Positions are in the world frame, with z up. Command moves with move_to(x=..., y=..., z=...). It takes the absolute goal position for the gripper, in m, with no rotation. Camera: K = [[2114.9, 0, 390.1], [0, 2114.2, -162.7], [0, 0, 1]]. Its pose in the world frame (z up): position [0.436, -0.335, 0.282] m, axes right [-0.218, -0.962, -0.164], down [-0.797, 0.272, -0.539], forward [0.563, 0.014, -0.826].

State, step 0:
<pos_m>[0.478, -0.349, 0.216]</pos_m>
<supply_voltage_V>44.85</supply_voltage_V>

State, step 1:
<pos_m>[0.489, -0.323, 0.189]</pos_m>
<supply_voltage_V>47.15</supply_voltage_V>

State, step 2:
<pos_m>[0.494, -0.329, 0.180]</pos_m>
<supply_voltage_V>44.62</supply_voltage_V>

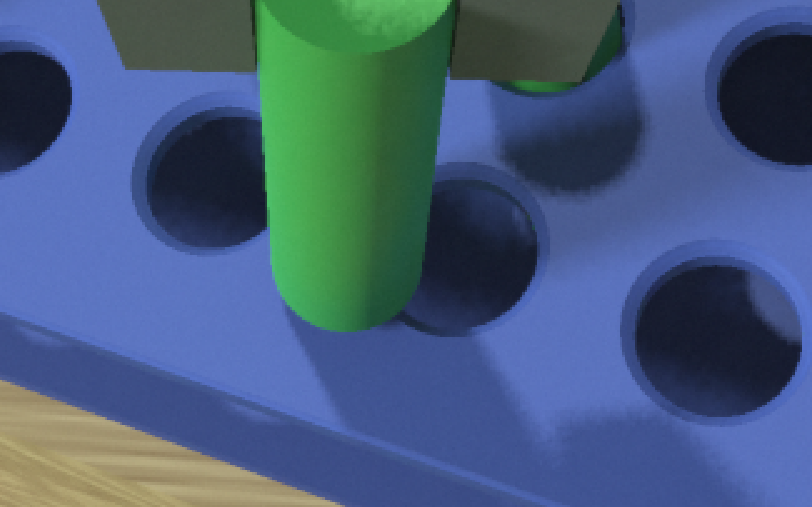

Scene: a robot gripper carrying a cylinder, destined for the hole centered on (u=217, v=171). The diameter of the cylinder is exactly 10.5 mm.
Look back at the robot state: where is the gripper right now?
[0.494, -0.329, 0.180]
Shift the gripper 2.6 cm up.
move_to(x=0.494, y=-0.329, z=0.206)
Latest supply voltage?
44.62 V
